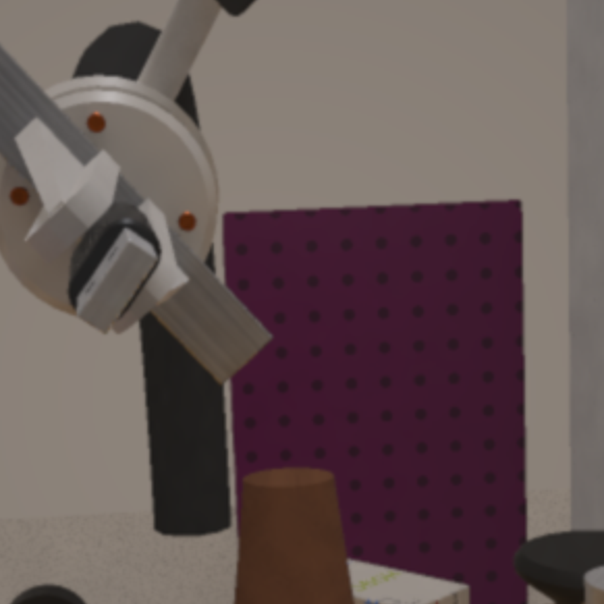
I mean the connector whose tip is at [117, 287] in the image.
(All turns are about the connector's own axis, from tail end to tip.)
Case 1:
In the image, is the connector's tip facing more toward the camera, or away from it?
Toward
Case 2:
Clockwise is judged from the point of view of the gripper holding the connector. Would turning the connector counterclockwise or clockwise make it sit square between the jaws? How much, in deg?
12° counterclockwise
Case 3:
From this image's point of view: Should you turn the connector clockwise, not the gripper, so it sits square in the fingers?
Yes
